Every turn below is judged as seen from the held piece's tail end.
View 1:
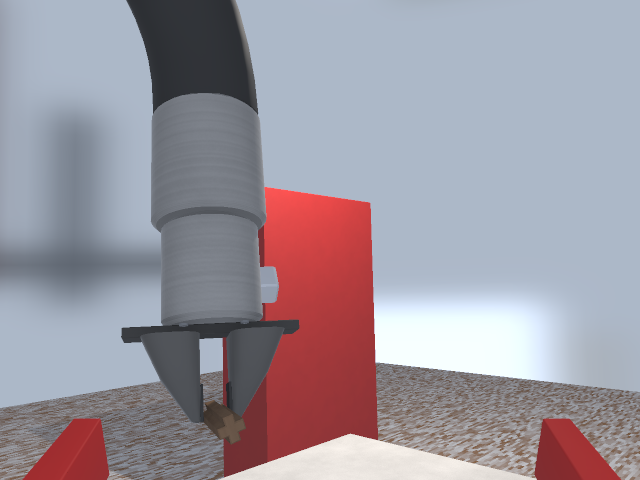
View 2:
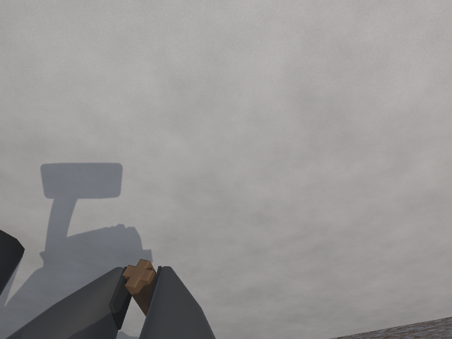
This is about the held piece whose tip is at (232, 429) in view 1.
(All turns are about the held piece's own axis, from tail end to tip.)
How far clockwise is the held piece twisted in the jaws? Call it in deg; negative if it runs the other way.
+17
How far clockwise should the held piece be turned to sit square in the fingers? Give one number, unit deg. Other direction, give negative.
-17
